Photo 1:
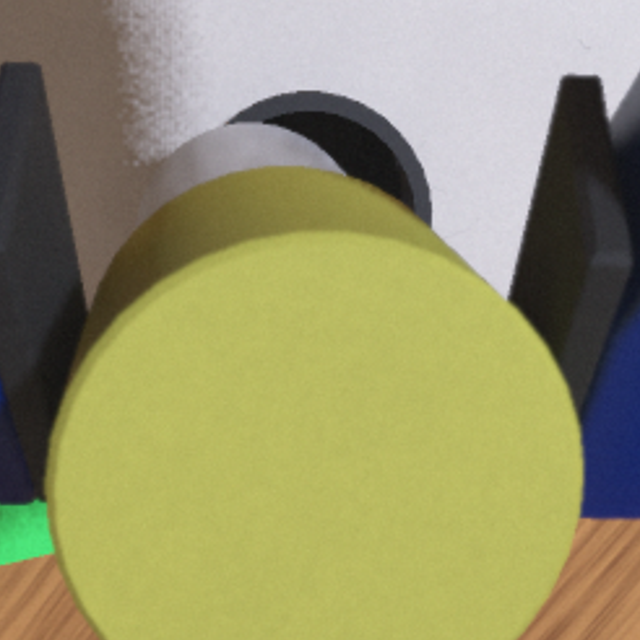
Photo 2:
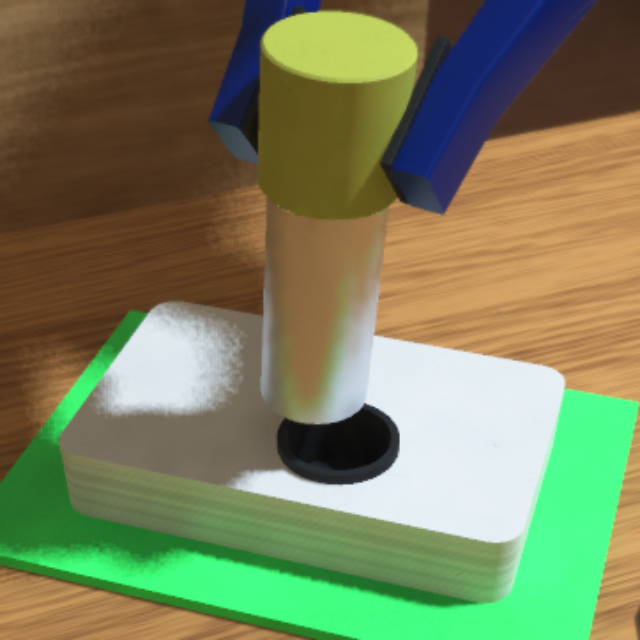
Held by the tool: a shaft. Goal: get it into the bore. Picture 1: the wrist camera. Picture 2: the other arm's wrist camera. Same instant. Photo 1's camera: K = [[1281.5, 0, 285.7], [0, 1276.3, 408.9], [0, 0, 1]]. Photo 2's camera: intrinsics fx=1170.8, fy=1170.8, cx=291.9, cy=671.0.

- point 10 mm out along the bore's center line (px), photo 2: [339, 400]
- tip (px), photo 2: [313, 396]
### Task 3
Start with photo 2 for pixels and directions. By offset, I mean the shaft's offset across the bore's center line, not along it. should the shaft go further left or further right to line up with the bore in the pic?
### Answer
further right
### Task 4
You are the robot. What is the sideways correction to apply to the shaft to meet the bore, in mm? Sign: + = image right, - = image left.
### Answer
+6 mm
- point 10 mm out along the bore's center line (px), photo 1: [311, 235]
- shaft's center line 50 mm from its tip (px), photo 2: [328, 188]
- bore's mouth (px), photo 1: [308, 219]
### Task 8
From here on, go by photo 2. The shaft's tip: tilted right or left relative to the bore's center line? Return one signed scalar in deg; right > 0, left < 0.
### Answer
-2.9
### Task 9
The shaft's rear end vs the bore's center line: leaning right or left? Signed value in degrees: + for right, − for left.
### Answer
2.9
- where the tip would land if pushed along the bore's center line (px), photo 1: [249, 221]
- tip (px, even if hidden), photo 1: [248, 234]
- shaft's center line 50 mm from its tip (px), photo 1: [281, 358]
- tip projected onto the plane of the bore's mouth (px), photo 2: [313, 427]
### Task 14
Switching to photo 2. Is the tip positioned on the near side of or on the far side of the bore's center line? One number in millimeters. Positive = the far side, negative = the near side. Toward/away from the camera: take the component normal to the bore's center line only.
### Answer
3
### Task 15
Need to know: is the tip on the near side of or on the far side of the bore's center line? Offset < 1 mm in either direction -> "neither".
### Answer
far side
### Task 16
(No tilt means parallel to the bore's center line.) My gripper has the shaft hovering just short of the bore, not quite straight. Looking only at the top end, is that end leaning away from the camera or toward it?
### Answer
Toward the camera.
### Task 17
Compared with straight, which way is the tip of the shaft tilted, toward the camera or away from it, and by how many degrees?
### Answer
Away from the camera, 2.0°
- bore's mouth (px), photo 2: [338, 436]
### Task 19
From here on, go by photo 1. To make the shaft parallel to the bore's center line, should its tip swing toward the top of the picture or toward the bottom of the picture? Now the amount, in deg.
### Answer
down, 0.3°
